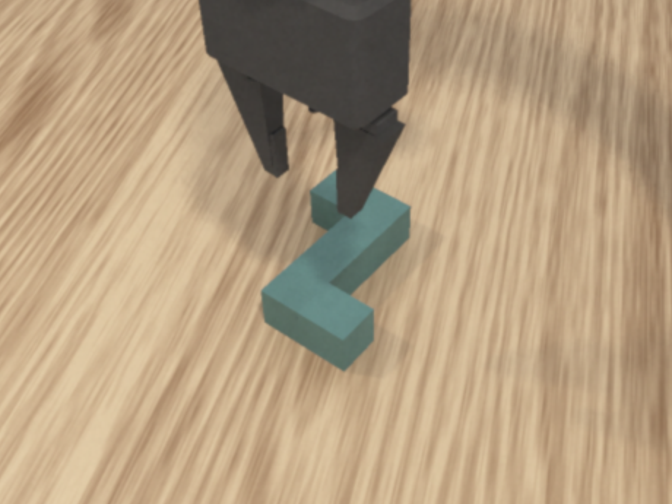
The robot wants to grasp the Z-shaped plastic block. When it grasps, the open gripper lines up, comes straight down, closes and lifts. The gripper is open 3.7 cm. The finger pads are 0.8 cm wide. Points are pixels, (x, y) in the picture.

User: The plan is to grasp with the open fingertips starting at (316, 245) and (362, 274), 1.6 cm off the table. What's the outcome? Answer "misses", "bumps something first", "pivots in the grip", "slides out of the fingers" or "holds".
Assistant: holds
